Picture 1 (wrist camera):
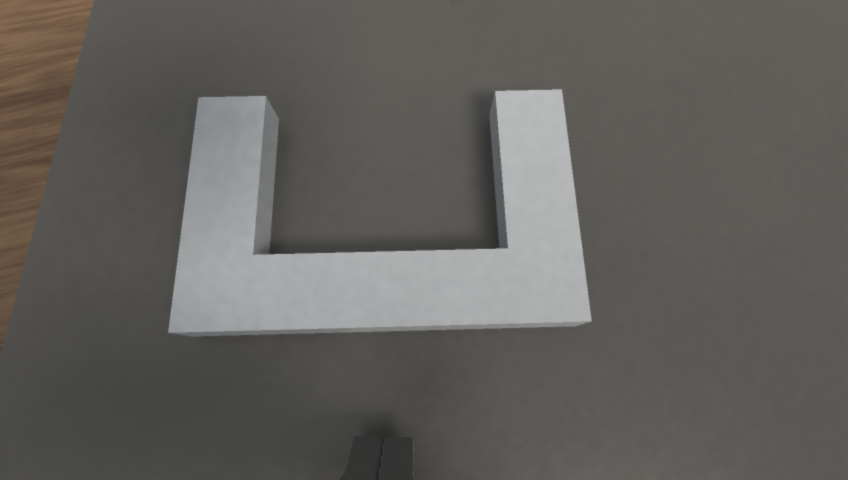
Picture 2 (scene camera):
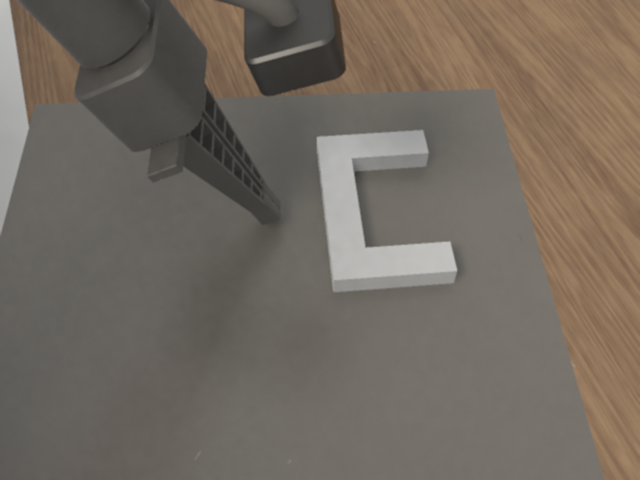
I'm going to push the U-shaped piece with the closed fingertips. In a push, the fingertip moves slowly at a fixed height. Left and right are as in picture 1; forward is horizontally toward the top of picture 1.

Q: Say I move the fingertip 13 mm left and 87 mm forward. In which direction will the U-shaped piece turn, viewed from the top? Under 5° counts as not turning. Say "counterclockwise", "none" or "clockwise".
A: clockwise

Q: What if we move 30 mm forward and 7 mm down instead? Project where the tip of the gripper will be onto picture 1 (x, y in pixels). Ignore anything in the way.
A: (387, 346)
